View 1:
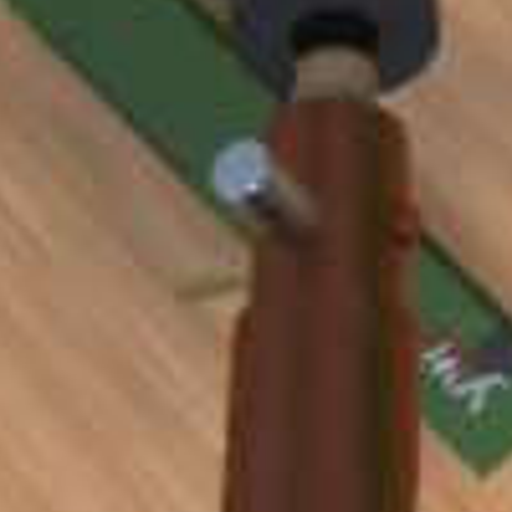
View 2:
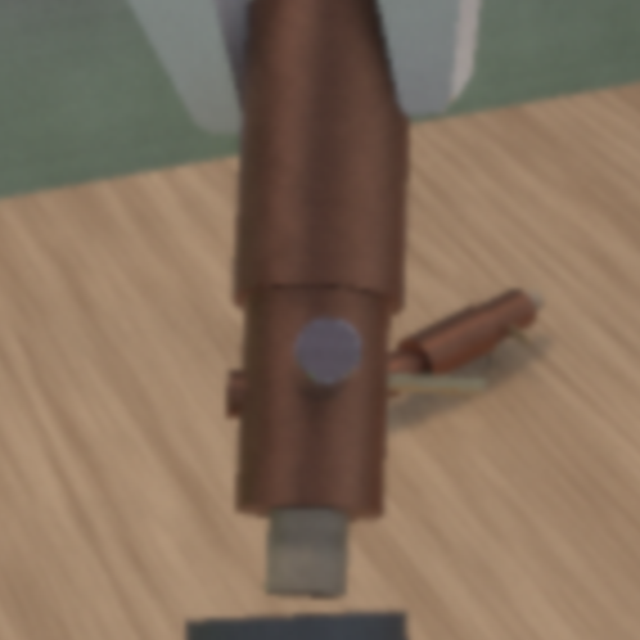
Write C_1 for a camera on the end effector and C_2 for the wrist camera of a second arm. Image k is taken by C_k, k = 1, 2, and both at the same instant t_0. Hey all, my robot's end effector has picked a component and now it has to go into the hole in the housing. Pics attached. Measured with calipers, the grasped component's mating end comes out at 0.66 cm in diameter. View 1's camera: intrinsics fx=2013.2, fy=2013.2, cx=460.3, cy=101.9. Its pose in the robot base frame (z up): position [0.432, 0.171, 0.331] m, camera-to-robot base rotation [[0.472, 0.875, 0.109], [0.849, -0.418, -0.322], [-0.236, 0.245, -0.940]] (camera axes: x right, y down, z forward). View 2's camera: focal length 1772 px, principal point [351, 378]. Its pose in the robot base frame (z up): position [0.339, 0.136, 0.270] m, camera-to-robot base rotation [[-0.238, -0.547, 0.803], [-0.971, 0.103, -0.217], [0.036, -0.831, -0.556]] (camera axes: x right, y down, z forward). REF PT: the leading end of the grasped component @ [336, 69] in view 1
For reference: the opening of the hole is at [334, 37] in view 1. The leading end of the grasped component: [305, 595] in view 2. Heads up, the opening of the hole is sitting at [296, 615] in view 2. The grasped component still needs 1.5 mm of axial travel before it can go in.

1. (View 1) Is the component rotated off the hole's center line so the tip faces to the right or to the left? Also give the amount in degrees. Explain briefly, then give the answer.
Tip at [336, 69]
30 mm back along its center line: [323, 407]
If it were straight, that would be at [344, 389]
The difference has a component of 21.1 px to the left
At about 13.65 px/mm, that's 21.1 / 13.65 = 1.5 mm
Its back end leans asin(1.5 / 30) = 3° that way, so its tip points to the right
=> right, 3 degrees
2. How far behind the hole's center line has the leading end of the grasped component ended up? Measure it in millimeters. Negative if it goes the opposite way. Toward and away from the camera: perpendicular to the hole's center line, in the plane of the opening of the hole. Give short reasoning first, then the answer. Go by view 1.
View 1: tip at [336, 69], hole at [334, 37]
View 2: tip at [305, 595], hole at [296, 615]
Let g be the gap along the axis, d the offset away from view 1's camera, and s the offset to the right in view 1
s ≈ 0.1 mm
In view 1 it looks 2.6 mm out along the axis: 0.77 g + 0.64 d = 2.6
In view 2 it looks 1.5 mm out along the axis: 1.0 g + 0.01 d = 1.5
Solving: g = 1.5 mm, d = 2.3 mm
=> +2.3
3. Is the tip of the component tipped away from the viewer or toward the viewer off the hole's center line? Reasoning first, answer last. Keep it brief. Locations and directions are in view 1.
If it were straight, the component would be seen about 51° from end-on
It's seen about 57° from end-on
Its back end leans 57 - 51 = 6° away from the viewer, so its tip points toward the viewer
=> toward
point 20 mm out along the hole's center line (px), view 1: [339, 241]
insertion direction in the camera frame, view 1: [-0.06, -0.79, 0.61]
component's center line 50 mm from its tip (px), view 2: [330, 1]
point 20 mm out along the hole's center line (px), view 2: [286, 360]
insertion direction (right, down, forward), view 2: [0.04, 0.99, -0.12]
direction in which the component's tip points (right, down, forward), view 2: [-0.04, 0.98, -0.19]
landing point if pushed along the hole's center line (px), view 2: [306, 614]
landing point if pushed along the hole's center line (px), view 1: [336, 55]
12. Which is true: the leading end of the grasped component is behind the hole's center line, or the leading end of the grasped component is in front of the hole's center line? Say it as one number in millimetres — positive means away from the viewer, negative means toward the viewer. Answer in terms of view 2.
+2.2
